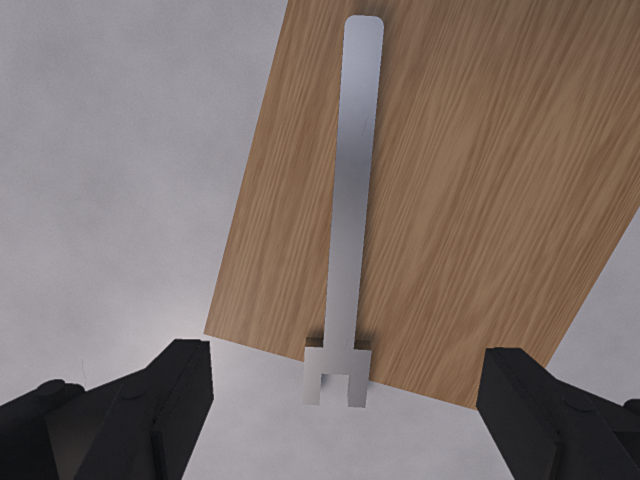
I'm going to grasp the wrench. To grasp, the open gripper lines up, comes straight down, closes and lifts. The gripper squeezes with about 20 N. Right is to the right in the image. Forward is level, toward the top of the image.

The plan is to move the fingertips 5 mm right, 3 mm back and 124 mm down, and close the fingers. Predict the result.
It's held firmly, and lifts cleanly.

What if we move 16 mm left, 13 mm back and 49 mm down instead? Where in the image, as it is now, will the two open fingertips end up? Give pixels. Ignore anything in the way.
(209, 317) and (380, 321)

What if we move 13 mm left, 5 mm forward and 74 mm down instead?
(229, 252) and (382, 256)

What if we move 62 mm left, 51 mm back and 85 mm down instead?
(145, 350) and (275, 353)

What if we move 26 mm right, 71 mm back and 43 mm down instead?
(320, 452) and (480, 456)

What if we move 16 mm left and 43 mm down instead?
(202, 293) and (387, 298)

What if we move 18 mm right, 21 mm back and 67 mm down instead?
(304, 313) and (455, 317)

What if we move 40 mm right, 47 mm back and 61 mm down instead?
(352, 375) and (502, 379)

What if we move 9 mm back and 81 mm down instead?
(264, 275) and (407, 279)
